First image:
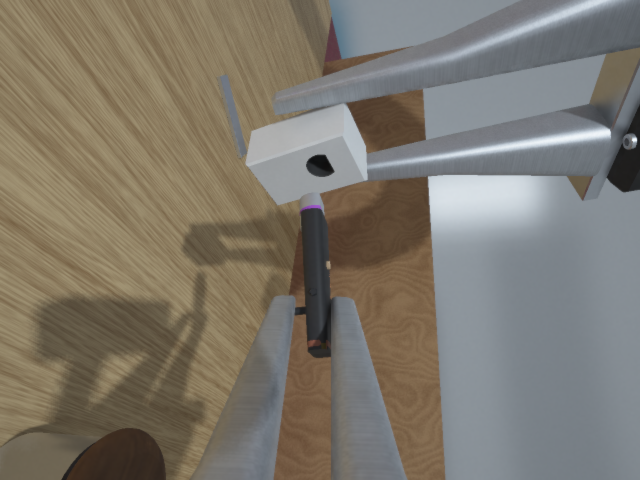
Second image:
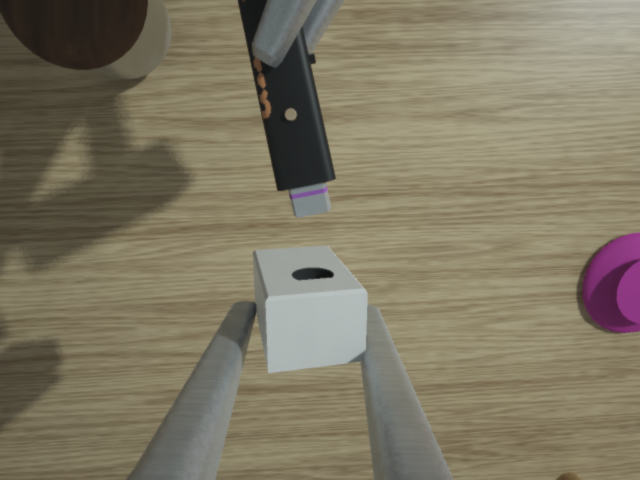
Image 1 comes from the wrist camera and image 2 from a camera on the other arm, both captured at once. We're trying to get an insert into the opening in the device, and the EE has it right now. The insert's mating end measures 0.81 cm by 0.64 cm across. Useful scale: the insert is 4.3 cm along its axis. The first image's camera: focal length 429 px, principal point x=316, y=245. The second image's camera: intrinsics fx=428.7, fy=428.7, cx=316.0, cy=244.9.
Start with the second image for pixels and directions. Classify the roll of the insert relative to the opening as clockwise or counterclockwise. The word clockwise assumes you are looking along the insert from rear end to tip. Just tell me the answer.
Clockwise

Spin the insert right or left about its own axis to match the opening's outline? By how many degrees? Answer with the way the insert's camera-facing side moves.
Right, 13°

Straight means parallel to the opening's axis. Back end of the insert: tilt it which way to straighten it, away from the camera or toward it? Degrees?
Away from the camera, 2°

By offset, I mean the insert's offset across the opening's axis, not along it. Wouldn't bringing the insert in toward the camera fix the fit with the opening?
Yes

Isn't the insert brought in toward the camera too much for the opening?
No

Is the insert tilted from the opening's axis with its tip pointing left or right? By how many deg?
Right, 12°

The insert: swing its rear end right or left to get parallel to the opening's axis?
Right
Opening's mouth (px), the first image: x=321, y=166
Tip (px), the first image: x=313, y=199
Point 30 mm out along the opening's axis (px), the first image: x=317, y=246
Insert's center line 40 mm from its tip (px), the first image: x=320, y=341
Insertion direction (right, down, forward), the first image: [0.04, -0.81, 0.59]
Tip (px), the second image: x=312, y=212
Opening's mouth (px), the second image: x=312, y=274
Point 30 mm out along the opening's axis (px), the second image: x=312, y=131
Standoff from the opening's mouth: 13 mm
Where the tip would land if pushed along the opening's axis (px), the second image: x=312, y=271
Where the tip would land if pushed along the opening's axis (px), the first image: x=315, y=166

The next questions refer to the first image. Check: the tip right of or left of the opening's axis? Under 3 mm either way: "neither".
neither

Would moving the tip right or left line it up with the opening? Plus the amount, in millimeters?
Right, 2 mm
